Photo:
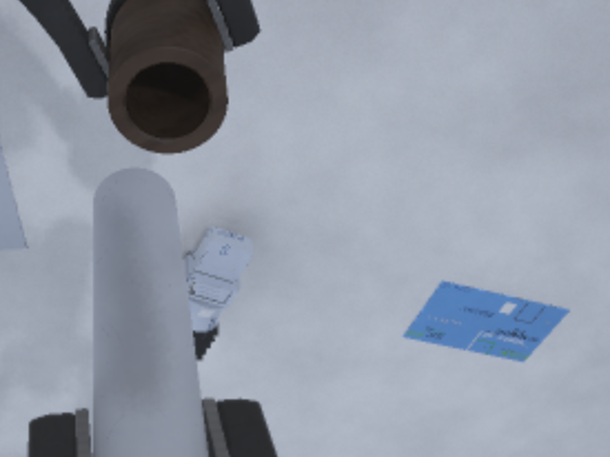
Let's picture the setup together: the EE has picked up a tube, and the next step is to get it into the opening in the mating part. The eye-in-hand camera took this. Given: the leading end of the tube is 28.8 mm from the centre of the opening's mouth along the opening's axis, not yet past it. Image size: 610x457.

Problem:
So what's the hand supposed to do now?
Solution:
Tilt the tube's tail end 2.7 degrees left and 6.4 degrees to the far side, pivoting on its tip. Move the tube 7.5 mm right and 6.1 mm to the near side. Then slide it straight in.
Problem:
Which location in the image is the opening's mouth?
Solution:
[167, 103]
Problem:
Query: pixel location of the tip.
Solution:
[134, 204]
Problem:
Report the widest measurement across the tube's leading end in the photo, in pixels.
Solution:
83
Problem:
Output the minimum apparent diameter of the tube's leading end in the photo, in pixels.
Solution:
71
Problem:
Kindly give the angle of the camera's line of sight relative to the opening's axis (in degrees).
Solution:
32.3
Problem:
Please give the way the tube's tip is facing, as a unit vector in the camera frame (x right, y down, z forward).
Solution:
[-0.09, -0.70, 0.71]
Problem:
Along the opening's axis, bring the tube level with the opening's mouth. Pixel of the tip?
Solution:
[135, 126]
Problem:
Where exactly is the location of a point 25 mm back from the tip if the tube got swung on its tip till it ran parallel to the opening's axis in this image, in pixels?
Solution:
[133, 286]
